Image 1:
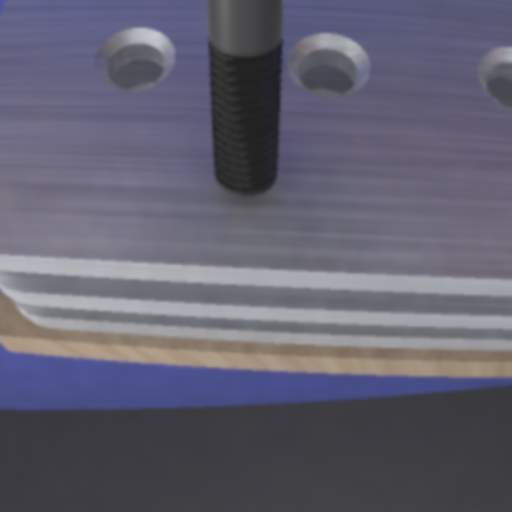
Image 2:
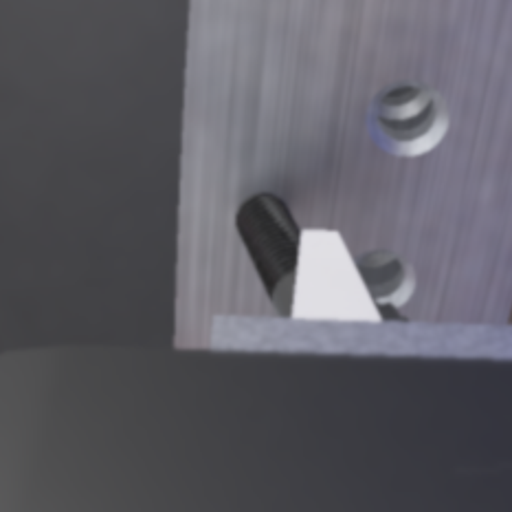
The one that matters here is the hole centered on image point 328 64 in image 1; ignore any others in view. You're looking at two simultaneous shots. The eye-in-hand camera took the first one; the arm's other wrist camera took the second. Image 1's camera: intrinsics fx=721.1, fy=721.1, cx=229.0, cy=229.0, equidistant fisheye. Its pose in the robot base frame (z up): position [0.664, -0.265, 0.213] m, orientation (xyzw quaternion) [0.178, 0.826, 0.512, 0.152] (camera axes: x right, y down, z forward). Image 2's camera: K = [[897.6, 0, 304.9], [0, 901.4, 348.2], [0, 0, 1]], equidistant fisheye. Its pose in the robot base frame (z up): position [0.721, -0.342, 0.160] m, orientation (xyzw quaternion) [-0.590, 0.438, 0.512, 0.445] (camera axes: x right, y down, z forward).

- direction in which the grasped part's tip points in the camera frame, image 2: [-0.29, -0.60, 0.74]
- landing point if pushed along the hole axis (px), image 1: (246, 180)
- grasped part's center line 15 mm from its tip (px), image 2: (283, 259)
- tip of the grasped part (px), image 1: (245, 175)
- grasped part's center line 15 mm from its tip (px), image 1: (245, 98)
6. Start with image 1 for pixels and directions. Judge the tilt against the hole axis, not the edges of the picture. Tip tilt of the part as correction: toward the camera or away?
As correction, the tip should be tilted 16° away from the camera.
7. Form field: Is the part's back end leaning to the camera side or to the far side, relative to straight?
The back end leans 16° to the far side.
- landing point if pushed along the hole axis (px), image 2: (260, 211)
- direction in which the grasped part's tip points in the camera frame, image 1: [0.02, 0.67, 0.75]
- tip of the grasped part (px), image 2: (260, 215)
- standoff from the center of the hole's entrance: 1.4 mm
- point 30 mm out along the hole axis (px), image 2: (392, 381)
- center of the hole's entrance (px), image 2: (378, 281)
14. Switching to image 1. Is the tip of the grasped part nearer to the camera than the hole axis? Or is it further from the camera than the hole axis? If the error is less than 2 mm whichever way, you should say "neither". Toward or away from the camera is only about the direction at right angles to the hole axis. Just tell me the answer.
nearer
